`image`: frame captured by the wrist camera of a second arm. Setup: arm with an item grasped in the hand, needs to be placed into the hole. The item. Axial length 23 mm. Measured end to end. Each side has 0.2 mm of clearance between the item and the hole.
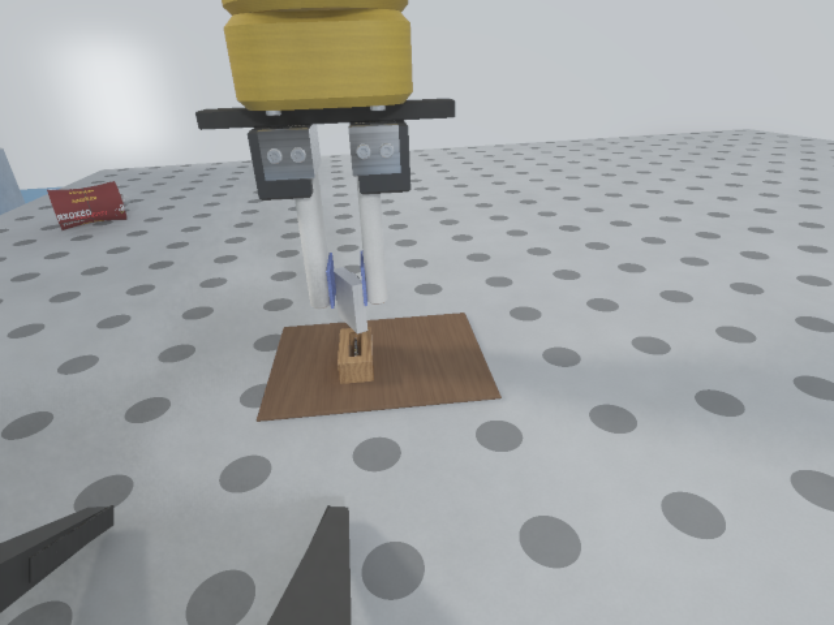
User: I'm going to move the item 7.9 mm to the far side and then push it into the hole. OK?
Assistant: Not yet. That move goes the wrong way. Turn the item 25° clockwise, as seen from its back end. Shift the item 7.9 mm to the near side. Then slide it straight in.
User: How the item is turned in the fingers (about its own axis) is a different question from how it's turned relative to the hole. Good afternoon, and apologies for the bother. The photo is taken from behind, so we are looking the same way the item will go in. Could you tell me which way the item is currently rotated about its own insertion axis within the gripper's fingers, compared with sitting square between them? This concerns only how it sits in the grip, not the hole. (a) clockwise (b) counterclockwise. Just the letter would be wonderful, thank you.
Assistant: b
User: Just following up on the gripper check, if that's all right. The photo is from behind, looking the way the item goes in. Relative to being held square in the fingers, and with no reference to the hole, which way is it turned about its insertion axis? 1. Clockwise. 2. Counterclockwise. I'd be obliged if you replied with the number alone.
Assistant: 2
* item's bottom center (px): [352, 323]
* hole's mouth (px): [355, 343]
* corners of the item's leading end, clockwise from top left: [338, 316], [348, 313], [367, 331], [357, 334]
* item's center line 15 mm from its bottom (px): [349, 292]
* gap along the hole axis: 5.9 mm
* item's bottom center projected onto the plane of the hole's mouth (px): [353, 334]
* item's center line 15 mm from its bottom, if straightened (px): [349, 292]
